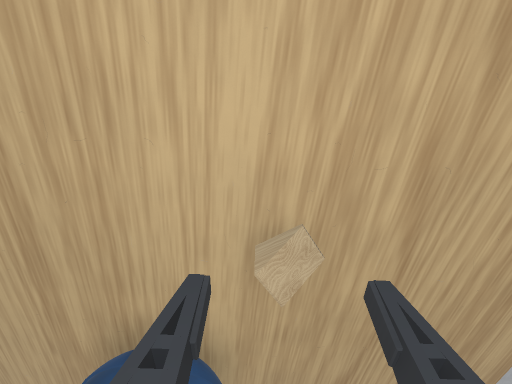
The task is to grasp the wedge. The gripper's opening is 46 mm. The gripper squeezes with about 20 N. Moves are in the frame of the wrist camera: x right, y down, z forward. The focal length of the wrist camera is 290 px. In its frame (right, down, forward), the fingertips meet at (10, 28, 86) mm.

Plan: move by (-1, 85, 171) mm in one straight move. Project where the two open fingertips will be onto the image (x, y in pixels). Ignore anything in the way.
(239, 318) and (291, 319)

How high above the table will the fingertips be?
42 mm

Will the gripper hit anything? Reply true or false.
false
